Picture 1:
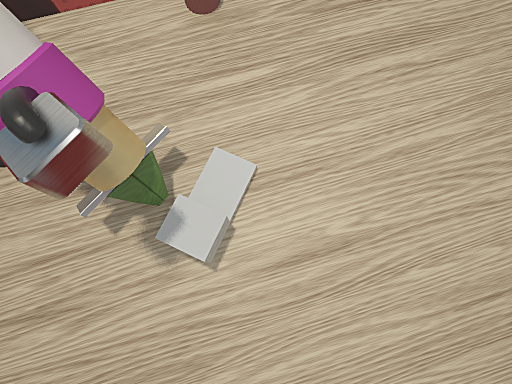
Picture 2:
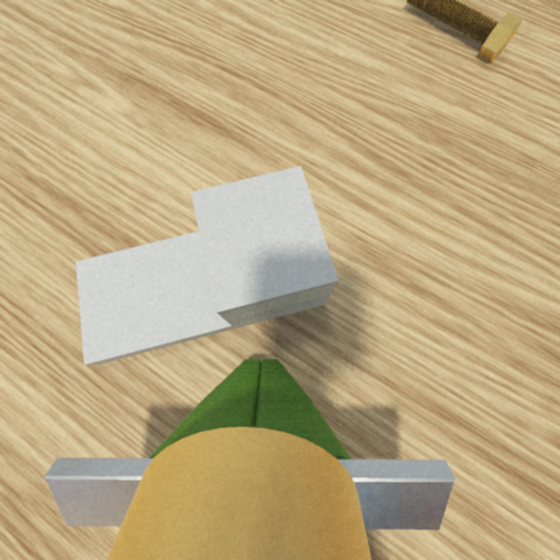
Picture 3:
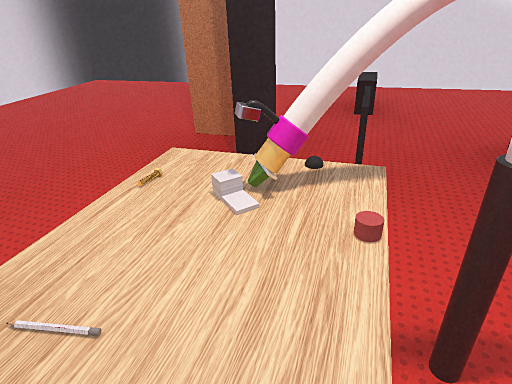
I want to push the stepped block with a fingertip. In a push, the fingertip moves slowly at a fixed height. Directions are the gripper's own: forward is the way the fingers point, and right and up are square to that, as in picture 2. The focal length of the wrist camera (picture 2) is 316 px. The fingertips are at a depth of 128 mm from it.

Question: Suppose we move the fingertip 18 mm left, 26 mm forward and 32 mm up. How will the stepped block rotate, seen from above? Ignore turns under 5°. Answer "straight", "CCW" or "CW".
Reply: CW

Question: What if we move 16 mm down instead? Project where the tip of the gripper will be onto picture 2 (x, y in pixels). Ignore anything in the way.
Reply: (263, 404)
